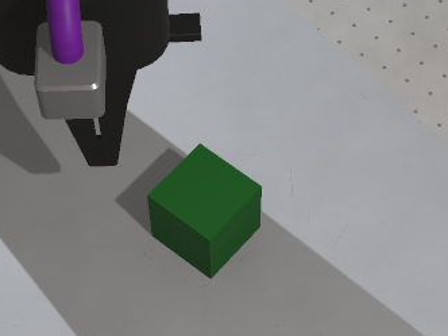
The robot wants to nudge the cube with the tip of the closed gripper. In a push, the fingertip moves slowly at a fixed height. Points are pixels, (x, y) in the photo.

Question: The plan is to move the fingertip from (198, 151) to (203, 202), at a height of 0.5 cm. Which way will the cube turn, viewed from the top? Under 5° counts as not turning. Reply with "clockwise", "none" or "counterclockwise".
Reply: none
